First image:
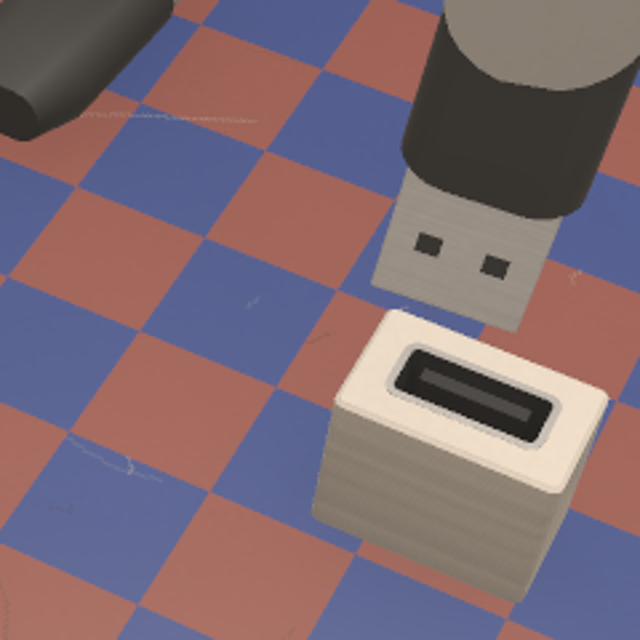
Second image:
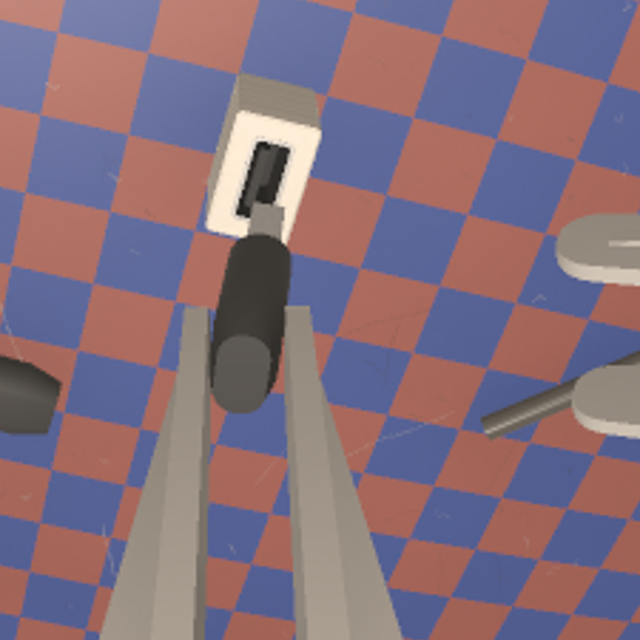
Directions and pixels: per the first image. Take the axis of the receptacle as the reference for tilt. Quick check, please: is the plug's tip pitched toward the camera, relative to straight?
Yes
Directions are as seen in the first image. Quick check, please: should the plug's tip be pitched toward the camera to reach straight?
No
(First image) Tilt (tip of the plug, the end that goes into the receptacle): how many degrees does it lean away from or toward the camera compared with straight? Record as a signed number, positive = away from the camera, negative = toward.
-5°
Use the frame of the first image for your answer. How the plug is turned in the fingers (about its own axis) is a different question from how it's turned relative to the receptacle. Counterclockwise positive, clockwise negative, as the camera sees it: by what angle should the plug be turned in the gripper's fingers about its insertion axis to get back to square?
8°
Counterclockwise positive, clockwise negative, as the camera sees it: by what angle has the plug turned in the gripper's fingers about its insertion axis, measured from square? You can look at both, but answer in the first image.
-8°
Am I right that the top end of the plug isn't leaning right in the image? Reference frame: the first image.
No
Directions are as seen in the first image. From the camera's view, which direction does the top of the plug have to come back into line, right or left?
Left
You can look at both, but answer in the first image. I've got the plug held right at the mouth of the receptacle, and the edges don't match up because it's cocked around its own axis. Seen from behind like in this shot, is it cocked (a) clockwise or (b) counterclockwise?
b
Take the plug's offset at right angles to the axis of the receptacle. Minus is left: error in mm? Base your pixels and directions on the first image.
-4.1 mm
